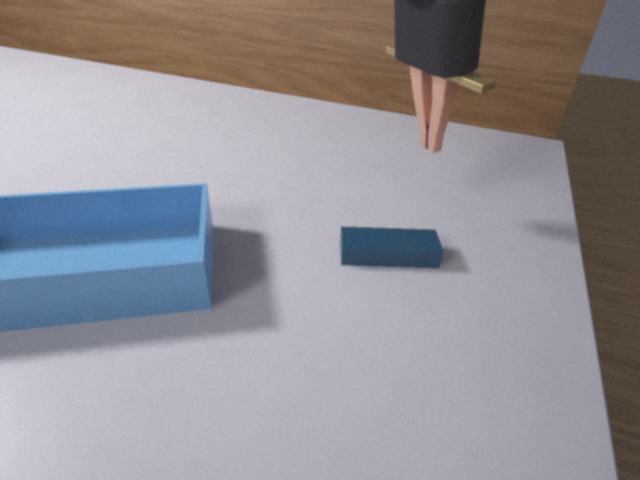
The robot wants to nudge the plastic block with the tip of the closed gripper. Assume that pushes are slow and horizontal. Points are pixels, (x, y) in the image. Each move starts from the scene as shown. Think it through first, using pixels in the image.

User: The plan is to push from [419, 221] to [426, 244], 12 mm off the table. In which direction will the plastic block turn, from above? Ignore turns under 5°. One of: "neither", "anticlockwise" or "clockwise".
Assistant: Center of mass: [389, 246]
Looking along the push, its line passes 33 mm left of the center of mass.
Pushing on the left turns it clockwise.
Answer: clockwise

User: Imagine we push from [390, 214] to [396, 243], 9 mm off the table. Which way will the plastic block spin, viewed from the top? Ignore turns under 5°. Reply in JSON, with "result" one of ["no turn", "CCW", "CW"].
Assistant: Center of mass: [389, 246]
Looking along the push, its line passes 7 mm left of the center of mass.
Pushing on the left turns it clockwise.
Answer: {"result": "CW"}

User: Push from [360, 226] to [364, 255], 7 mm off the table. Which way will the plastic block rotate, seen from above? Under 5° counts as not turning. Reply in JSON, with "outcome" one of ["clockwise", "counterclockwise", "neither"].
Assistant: Center of mass: [389, 246]
Looking along the push, its line passes 23 mm right of the center of mass.
Pushing on the right turns it counterclockwise.
Answer: {"outcome": "counterclockwise"}

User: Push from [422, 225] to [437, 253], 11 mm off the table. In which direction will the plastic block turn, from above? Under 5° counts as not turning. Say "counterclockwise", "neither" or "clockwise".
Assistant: Center of mass: [389, 246]
Looking along the push, its line passes 39 mm left of the center of mass.
Pushing on the left turns it clockwise.
Answer: clockwise

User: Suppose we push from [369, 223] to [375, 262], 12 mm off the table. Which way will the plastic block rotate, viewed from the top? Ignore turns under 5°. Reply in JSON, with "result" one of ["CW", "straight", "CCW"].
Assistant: Center of mass: [389, 246]
Looking along the push, its line passes 15 mm right of the center of mass.
Pushing on the right turns it counterclockwise.
Answer: {"result": "CCW"}
